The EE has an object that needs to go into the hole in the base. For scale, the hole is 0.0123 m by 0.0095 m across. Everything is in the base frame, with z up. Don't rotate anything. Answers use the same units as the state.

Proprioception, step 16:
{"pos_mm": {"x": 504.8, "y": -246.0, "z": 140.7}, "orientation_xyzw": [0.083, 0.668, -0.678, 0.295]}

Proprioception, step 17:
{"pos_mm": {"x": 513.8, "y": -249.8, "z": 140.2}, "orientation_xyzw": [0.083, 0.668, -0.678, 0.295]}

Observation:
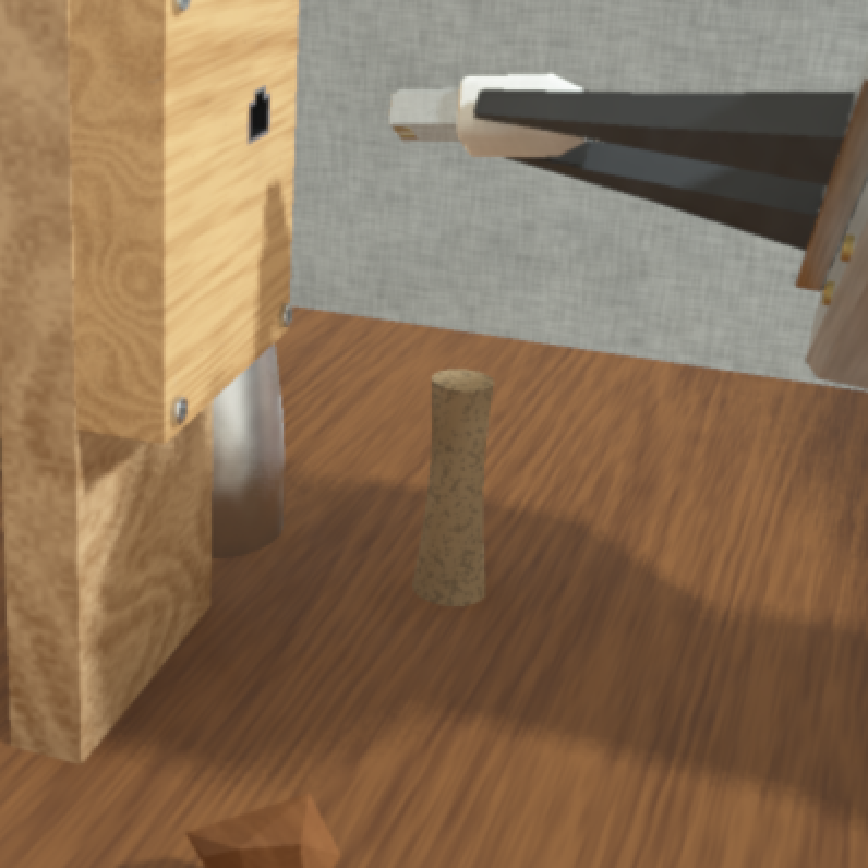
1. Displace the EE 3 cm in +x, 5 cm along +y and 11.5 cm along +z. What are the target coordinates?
{"x": 543.8, "y": -199.8, "z": 255.2}
